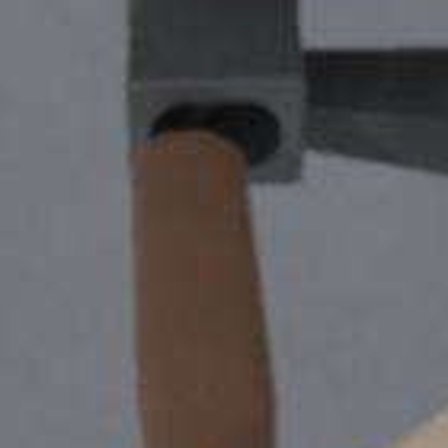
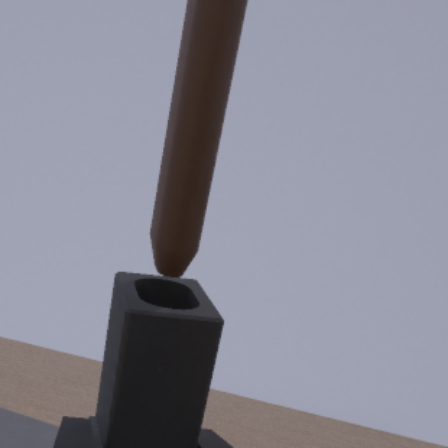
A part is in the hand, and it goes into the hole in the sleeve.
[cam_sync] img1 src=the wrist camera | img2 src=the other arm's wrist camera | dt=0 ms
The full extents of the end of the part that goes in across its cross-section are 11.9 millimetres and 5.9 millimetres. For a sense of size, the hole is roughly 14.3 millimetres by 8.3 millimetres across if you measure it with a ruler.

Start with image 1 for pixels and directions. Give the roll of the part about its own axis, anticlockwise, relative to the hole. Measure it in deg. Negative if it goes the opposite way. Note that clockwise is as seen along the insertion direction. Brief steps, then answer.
Across its leading end, its midline runs from (152, 148) to (220, 145)
Matched to the hole, that would run from (152, 148) to (220, 145)
So it's rolled about 0°
Final answer: 0
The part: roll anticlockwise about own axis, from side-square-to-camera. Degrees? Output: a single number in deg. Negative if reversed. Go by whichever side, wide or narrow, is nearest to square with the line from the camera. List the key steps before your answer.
Across its leading end, its midline runs from (152, 148) to (220, 145)
Square to the camera, that would run from (152, 150) to (220, 143)
So it's rolled about 4° clockwise
Final answer: -4
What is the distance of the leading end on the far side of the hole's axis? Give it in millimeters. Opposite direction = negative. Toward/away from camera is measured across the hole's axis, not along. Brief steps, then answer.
Image 1: leading end at (186, 146), hole at (215, 136)
Image 2: leading end at (168, 269), hole at (165, 292)
Let g be the gap along the axis, d the offset away from image 1's camera, and s the offset to the right in image 1
s ≈ -3.1 mm
In image 1 it looks 0.9 mm out along the axis: 0.51 g + 0.86 d + 0.02 s = 0.9
In image 2 it looks 3.3 mm out along the axis: 0.96 g - 0.05 d - 0.26 s = 3.3
Solving: g = 2.6 mm, d = -0.4 mm
Final answer: -0.4
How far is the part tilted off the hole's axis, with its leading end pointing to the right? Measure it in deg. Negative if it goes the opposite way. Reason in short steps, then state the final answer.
Leading end at (186, 146)
30 mm back along its center line: (200, 322)
If it were straight, that would be at (185, 321)
The difference has a component of 15.1 px to the right
At about 11.1 px/mm, that's 15.1 / 11.1 = 1.4 mm
Its back end leans asin(1.4 / 30) = 3° that way, so its leading end points to the left
Final answer: -3
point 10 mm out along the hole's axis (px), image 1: (216, 188)
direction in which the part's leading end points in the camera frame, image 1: [0.00, -0.69, 0.72]
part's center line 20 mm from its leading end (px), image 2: (195, 117)
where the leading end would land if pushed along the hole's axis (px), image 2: (165, 286)
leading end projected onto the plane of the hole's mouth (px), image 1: (186, 134)
